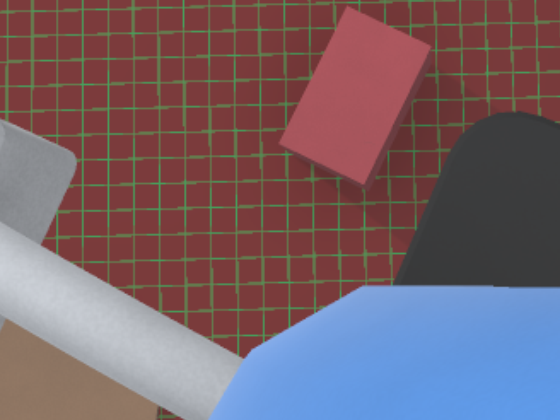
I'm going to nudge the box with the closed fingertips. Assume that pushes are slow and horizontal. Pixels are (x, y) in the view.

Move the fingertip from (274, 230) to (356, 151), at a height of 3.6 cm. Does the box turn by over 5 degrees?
Yes
